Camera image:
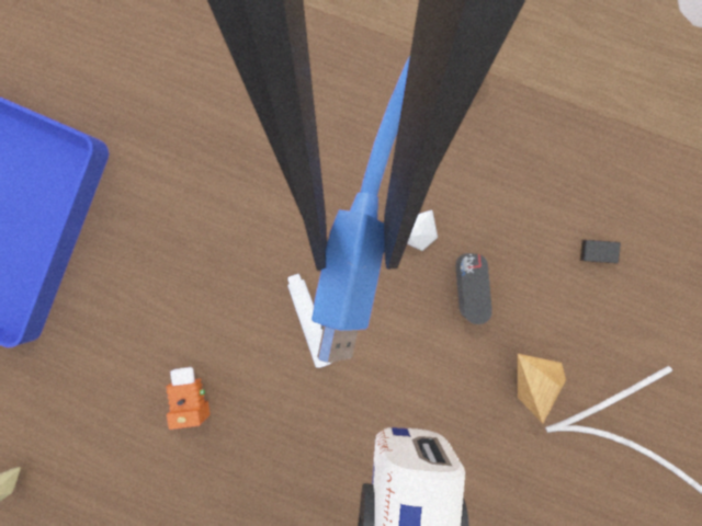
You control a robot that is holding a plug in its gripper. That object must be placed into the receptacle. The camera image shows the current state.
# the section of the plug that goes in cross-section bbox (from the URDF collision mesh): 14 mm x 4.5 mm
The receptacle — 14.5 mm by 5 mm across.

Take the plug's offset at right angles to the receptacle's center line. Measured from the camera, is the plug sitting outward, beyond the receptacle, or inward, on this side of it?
Outward

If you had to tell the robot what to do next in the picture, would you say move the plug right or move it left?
I'd say move it right.

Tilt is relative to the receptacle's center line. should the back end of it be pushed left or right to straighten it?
left

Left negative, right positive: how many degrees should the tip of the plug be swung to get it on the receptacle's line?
6.8°
